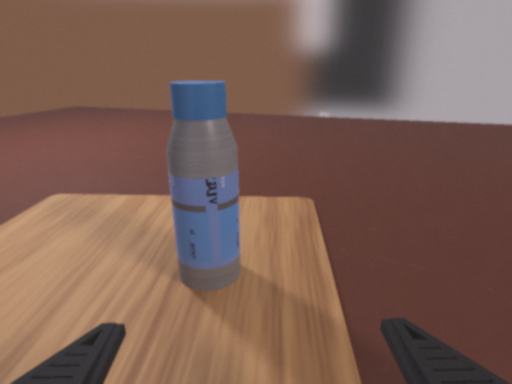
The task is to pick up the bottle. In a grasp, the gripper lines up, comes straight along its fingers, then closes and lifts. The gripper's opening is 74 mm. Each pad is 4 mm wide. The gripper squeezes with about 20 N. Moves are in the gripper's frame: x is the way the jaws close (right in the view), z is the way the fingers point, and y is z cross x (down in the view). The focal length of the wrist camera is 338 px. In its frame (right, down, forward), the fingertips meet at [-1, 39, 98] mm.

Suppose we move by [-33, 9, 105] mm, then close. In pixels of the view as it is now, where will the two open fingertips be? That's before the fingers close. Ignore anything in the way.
[132, 210] and [258, 208]

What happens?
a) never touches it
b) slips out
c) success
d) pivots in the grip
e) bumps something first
c
